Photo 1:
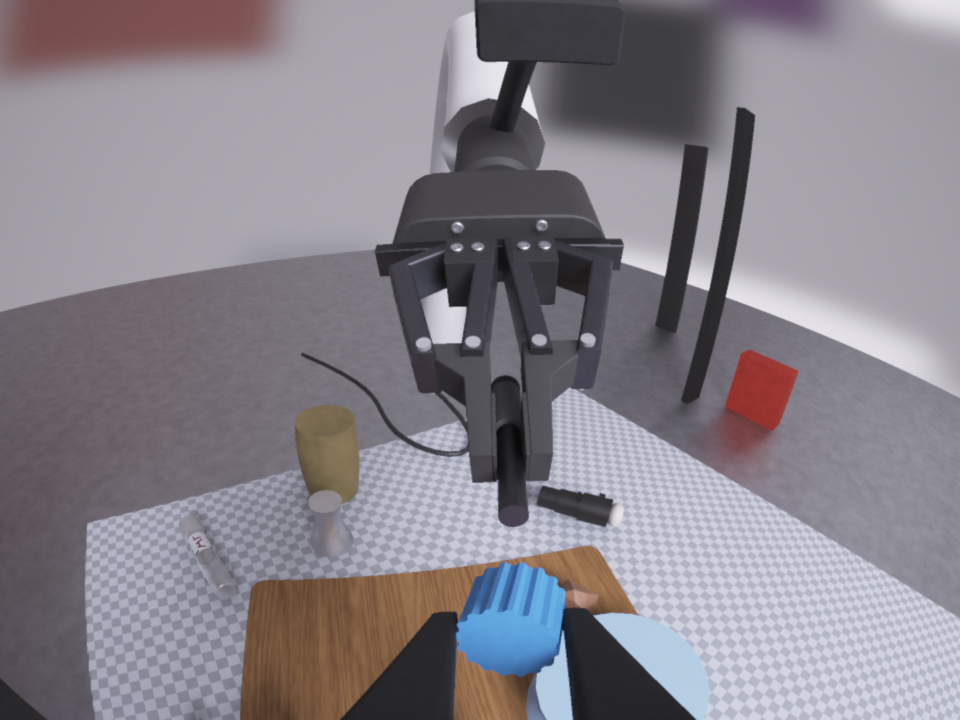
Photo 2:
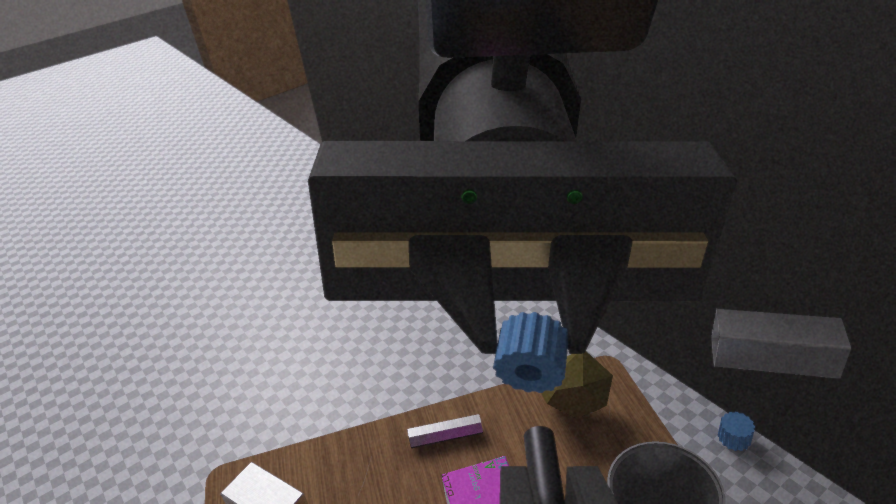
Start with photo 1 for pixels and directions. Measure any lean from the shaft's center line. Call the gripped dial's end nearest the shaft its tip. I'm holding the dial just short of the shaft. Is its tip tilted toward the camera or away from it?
Away from the camera.

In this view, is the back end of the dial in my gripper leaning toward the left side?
Yes

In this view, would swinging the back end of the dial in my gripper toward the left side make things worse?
Yes

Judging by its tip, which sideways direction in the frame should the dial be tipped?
Left

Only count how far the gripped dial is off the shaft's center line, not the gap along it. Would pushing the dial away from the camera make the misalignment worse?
Yes

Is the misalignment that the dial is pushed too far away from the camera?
Yes

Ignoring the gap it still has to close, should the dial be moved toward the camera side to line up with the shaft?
Yes
